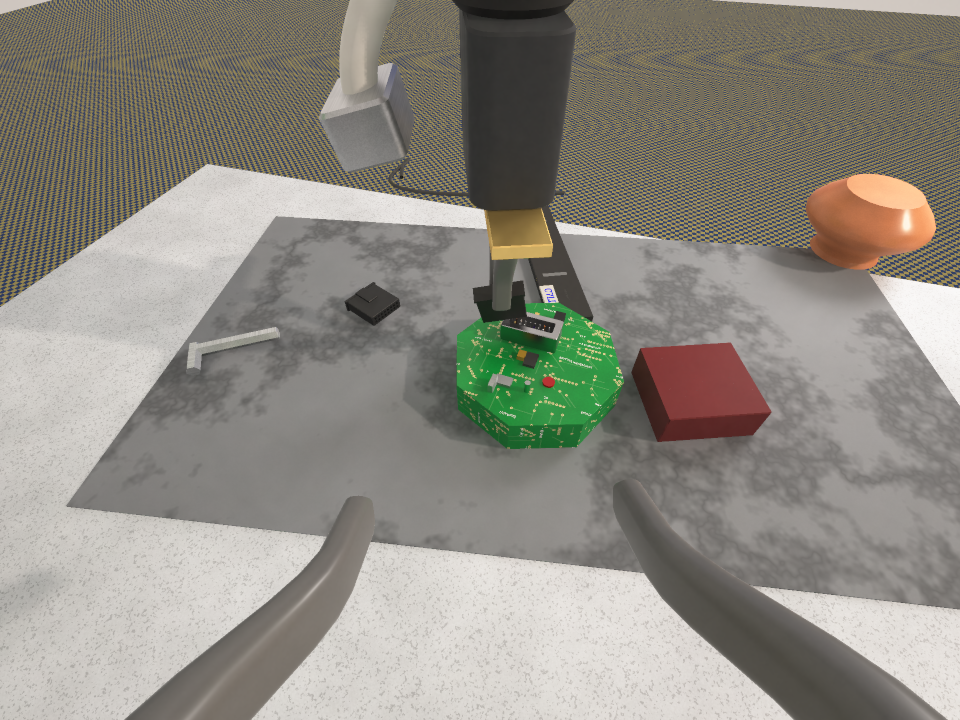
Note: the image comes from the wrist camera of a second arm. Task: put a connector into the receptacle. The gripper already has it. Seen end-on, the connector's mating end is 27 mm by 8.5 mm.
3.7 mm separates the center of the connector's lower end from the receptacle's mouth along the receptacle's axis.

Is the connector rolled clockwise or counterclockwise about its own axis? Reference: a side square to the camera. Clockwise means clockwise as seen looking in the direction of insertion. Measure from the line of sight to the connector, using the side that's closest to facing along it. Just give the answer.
clockwise
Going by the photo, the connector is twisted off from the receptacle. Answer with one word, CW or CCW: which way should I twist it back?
CW
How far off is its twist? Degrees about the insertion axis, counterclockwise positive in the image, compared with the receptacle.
+24.1
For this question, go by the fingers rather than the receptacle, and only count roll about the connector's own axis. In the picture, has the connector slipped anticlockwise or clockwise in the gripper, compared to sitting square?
clockwise
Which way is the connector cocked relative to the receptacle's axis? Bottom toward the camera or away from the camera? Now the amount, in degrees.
away, 21.2 deg
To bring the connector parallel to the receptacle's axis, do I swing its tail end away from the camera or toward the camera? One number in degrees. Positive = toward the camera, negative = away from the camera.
-21.2
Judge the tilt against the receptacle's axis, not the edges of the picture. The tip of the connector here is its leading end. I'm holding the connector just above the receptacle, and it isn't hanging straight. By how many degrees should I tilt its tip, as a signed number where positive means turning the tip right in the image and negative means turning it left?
-6.7°
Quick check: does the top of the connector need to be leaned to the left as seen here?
No.
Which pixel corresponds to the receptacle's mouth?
(532, 322)
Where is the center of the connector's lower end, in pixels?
(504, 313)
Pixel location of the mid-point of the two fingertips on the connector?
(499, 298)
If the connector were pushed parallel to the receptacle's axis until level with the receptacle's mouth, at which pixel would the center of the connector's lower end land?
(504, 318)
